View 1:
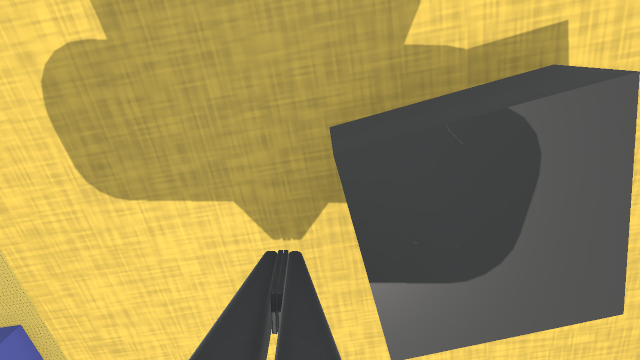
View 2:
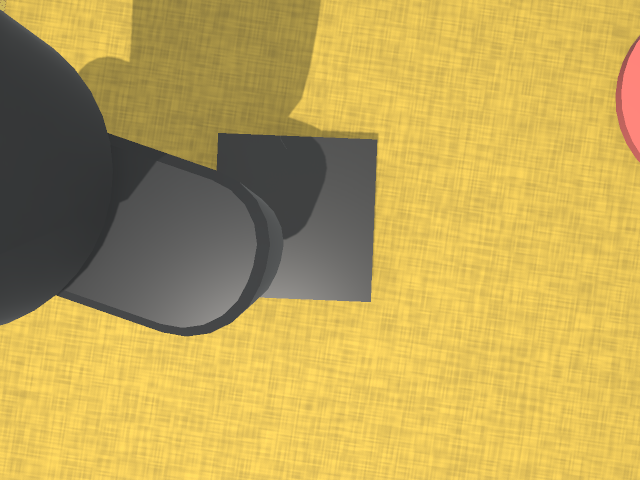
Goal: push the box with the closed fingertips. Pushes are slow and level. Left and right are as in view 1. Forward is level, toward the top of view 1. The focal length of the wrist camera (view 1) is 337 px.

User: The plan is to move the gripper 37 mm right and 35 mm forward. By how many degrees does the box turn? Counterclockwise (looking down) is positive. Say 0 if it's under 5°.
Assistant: -29

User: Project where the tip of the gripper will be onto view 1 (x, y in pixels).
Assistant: [408, 165]

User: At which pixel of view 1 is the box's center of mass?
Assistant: [470, 217]
